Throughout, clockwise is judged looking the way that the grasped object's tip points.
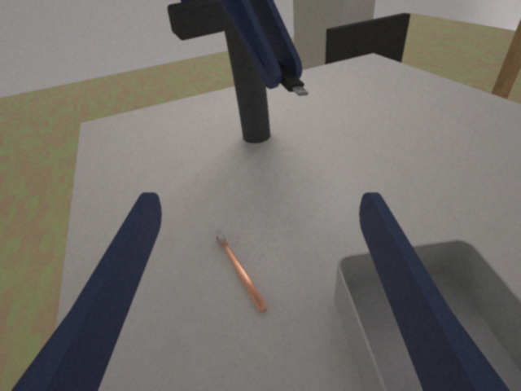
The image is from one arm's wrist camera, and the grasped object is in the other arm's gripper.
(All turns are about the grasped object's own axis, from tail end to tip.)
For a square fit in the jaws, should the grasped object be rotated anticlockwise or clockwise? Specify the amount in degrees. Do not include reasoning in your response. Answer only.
clockwise, 16°
